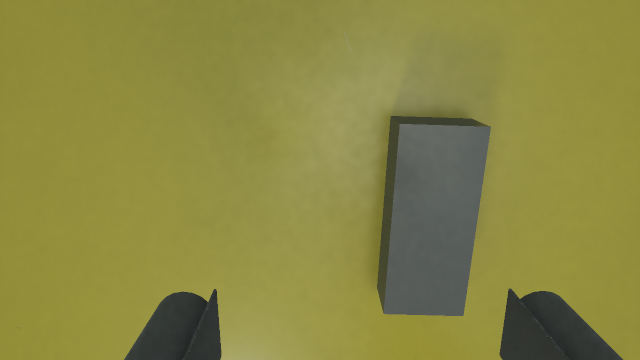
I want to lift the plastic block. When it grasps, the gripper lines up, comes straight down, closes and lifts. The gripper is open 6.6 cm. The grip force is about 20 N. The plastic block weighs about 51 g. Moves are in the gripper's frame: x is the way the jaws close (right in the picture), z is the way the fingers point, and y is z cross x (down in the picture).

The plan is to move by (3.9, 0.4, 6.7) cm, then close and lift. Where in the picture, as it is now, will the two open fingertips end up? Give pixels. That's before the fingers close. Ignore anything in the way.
(359, 227) and (531, 227)

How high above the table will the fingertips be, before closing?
2.5 cm

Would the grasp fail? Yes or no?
Yes
